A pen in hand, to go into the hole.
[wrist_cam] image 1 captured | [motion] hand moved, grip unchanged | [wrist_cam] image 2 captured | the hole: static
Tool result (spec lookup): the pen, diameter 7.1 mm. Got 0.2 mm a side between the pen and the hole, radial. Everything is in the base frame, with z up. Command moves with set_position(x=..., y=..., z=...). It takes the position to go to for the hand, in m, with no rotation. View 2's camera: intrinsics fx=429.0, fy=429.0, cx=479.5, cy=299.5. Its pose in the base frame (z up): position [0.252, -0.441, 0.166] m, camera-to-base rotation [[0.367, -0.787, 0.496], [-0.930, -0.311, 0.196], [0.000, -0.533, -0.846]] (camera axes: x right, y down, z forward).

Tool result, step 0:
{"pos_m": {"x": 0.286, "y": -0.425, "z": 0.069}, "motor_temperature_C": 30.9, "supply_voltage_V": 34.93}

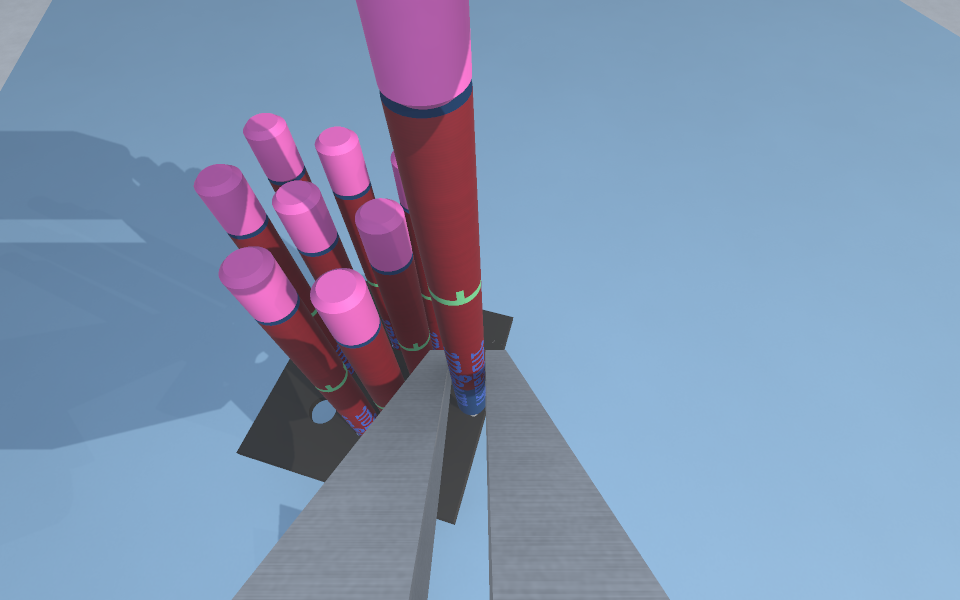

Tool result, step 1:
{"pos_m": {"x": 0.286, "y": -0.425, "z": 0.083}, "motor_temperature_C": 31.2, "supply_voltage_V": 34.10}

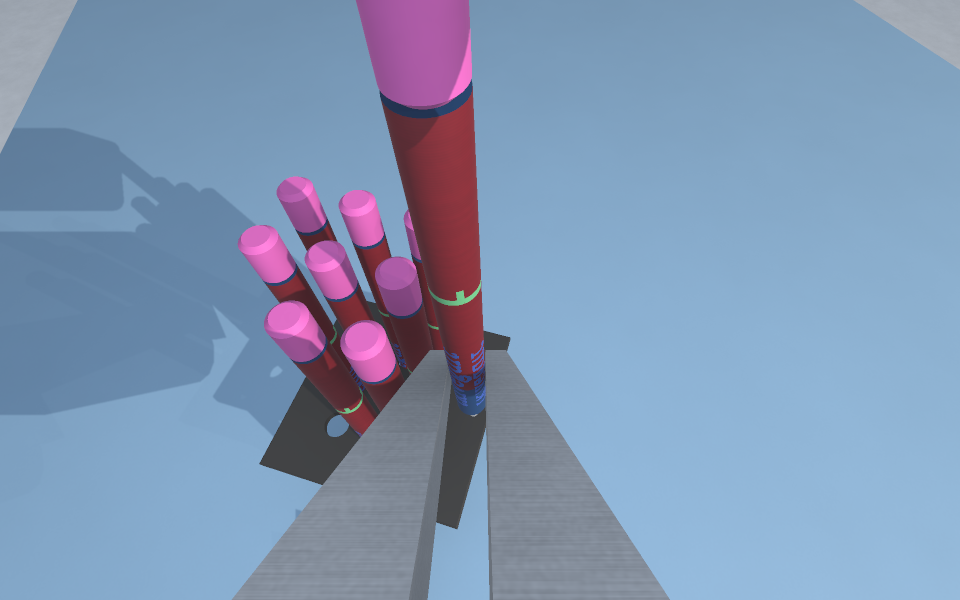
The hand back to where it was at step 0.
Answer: set_position(x=0.286, y=-0.425, z=0.069)
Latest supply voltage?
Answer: 34.10 V
